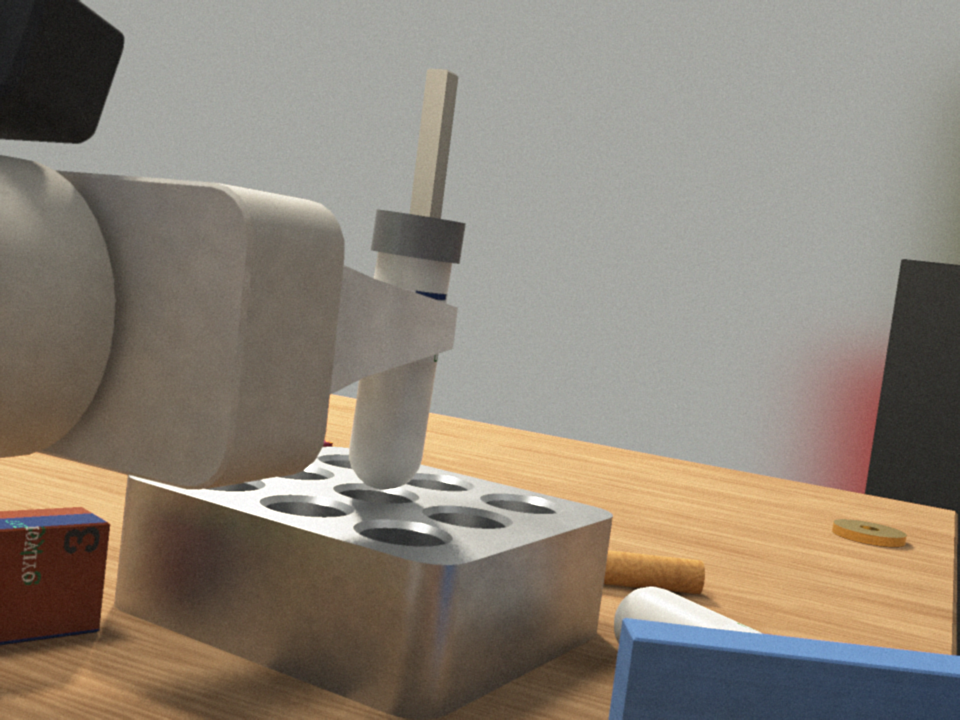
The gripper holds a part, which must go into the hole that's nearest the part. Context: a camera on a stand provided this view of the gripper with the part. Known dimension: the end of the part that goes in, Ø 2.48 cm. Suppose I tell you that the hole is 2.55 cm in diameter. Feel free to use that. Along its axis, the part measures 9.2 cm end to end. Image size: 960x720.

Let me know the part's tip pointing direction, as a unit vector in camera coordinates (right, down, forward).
[-0.15, 0.98, 0.09]
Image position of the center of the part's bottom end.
(380, 488)
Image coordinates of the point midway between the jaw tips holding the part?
(412, 321)
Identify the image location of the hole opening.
(376, 492)
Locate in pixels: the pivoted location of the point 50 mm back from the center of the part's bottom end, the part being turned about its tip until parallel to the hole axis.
(398, 341)
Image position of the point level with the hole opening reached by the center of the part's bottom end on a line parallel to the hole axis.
(379, 494)
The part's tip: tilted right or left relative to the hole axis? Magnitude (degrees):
Left, 1°
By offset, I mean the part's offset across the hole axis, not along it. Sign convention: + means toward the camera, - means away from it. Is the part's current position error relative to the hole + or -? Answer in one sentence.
The error is +.
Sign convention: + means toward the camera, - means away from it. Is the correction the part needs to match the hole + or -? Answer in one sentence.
The correction is -.
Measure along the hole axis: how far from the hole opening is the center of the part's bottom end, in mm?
2.3 mm
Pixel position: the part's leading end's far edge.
(380, 486)
